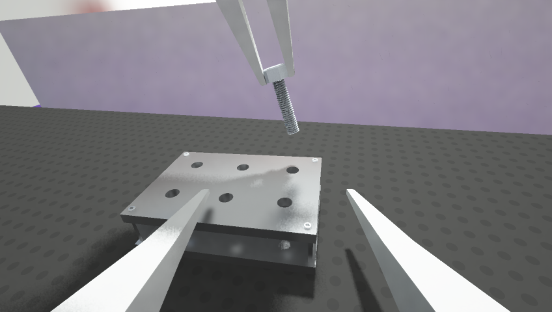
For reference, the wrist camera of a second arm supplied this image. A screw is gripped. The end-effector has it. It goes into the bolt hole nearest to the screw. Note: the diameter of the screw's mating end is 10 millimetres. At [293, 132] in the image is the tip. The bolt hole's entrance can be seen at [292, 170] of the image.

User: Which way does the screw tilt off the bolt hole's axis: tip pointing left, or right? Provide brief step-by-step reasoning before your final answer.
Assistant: Tip at [293, 132]
50 mm back along its center line: [274, 69]
If it were straight, that would be at [291, 67]
The difference has a component of 17.2 px left
At about 1.39 px/mm, that's 17.2 / 1.39 = 12.4 mm
Its upper end leans asin(12.4 / 50) = 14° that way, so its tip points right
So: Right
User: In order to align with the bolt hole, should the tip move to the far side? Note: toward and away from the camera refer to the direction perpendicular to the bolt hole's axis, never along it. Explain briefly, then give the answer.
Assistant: Tip at [293, 132], bolt hole at [292, 170]
Gap along the axis ≈ 28.3 mm
Pushed straight in, it lands at [294, 161]
Its miss has a component of 8.1 px to the far side
Scale that way ≈ 0.64 px/mm
Offset = 8.1 / 0.64 = 12.7 mm
So: No
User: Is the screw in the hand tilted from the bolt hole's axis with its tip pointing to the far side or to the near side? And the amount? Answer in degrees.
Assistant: 7° to the near side
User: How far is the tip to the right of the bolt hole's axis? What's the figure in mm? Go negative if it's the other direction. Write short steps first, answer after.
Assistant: Tip at [293, 132], bolt hole at [292, 170]
Gap along the axis ≈ 28.3 mm
Pushed straight in, it lands at [294, 161]
Its miss has a component of 1.9 px right
Scale that way ≈ 1.19 px/mm
Offset = 1.9 / 1.19 = 1.6 mm
So: 1.6
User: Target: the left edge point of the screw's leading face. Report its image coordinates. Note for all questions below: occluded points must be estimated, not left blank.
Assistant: [287, 133]
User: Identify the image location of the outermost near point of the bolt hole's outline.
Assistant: [292, 173]
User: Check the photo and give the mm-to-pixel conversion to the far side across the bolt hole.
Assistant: 0.7
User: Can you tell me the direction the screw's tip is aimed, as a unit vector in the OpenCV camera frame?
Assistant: [0.30, 0.88, 0.36]
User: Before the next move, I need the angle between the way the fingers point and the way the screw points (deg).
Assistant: 0
